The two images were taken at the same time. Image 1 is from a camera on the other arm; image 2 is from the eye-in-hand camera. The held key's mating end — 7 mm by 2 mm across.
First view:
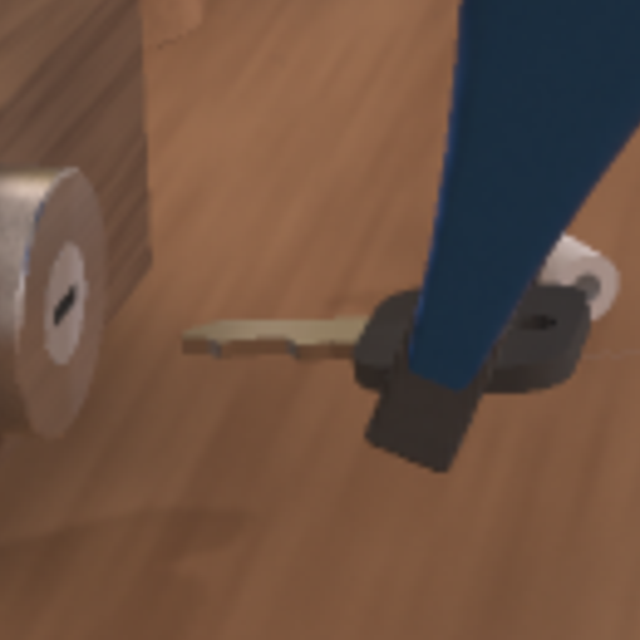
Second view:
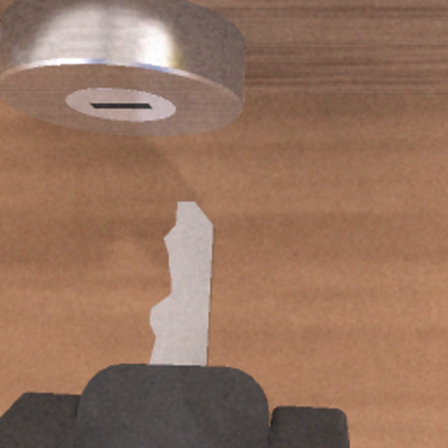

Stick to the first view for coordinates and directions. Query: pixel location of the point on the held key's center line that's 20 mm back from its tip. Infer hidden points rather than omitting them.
(371, 339)
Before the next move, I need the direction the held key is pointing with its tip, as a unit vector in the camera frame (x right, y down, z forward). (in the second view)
[0.04, -0.94, 0.33]
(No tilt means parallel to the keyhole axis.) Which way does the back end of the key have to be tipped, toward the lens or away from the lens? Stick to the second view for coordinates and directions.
Away from the lens
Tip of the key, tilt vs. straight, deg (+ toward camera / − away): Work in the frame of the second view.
-7°
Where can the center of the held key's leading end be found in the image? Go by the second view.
(187, 203)
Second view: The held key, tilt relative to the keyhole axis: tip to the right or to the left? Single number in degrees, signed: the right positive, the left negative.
+1
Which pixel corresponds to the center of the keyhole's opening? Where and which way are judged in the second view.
(121, 105)
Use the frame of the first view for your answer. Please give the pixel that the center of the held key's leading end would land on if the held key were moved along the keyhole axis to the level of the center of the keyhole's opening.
(90, 332)
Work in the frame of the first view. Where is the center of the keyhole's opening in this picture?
(65, 304)
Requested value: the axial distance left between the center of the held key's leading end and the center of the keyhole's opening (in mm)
10.6
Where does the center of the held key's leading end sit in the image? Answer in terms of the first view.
(184, 342)
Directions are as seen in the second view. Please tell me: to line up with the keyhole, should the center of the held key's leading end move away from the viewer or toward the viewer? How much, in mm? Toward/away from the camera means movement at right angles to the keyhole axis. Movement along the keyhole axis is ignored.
4.7 mm toward
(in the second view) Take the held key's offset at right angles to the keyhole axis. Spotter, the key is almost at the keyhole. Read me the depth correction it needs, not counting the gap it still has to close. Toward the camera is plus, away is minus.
+4.7 mm
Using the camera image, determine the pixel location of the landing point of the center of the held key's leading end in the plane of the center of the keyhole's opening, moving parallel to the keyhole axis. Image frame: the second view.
(192, 121)
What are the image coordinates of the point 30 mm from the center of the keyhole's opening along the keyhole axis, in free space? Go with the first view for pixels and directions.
(348, 333)
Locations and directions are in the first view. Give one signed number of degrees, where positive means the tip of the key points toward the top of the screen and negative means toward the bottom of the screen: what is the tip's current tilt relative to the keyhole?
-7
